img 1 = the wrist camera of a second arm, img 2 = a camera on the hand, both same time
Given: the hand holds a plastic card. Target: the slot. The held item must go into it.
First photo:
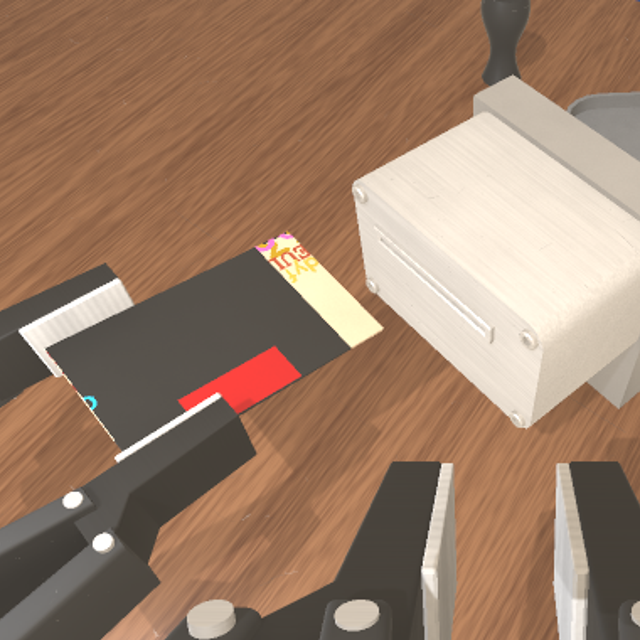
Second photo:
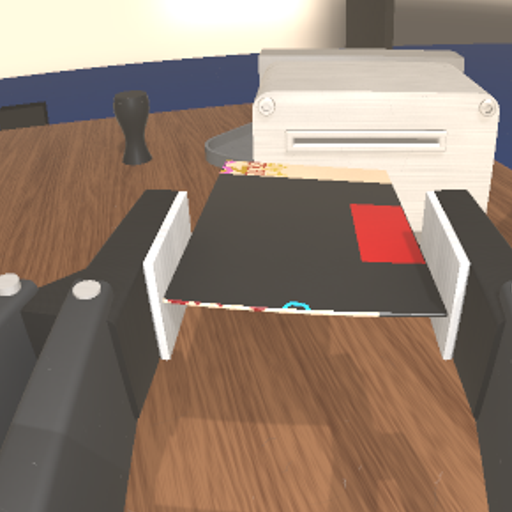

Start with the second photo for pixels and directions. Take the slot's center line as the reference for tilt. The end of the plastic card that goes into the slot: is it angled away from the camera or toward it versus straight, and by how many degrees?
Away from the camera, 4°

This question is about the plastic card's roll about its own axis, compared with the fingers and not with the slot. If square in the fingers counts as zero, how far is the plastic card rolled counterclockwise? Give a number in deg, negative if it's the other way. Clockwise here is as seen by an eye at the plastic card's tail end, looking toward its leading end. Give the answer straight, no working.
-4

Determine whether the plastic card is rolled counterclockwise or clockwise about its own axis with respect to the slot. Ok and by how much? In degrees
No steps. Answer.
4 degrees clockwise

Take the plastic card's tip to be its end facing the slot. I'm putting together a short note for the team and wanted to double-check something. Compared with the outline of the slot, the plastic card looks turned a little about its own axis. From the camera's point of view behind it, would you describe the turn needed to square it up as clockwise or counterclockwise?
Counterclockwise
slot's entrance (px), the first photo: (429, 283)
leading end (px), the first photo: (334, 278)
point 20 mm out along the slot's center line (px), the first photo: (383, 313)
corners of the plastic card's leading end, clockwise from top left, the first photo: (290, 233), (381, 325), (381, 326), (290, 235)
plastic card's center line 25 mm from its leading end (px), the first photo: (271, 312)
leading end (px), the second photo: (306, 166)
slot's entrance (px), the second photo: (367, 142)
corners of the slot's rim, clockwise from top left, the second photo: (293, 139), (439, 139), (438, 145), (294, 144)
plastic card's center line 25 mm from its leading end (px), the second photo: (306, 193)
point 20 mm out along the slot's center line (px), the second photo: (373, 161)
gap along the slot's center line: 23.0 mm
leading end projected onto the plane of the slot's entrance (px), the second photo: (306, 143)
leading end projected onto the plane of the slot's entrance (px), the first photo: (387, 247)

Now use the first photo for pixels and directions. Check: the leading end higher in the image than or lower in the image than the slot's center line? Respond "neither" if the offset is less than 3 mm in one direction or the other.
higher

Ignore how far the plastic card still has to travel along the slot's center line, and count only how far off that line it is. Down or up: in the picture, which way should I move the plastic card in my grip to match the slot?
down
